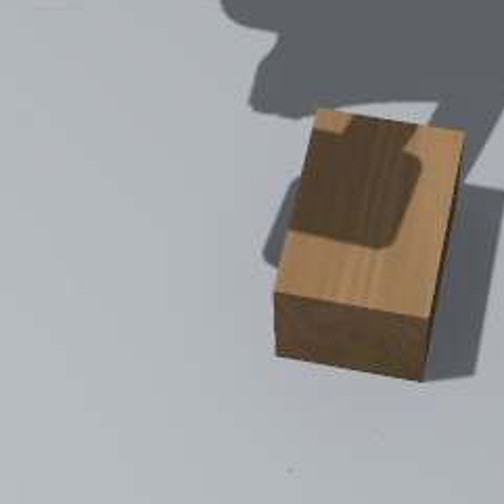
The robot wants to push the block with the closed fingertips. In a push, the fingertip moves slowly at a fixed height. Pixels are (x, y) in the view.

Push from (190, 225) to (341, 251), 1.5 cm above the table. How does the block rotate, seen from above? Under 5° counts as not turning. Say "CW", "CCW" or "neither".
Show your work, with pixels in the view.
In the view, it goes mostly right.
The center of mass is at (369, 244). Projected to the push's height, it's at (369, 254).
The push's line passes through the center of mass.
Pushing right, through the center of mass, slides it with almost no turn.
Answer: neither
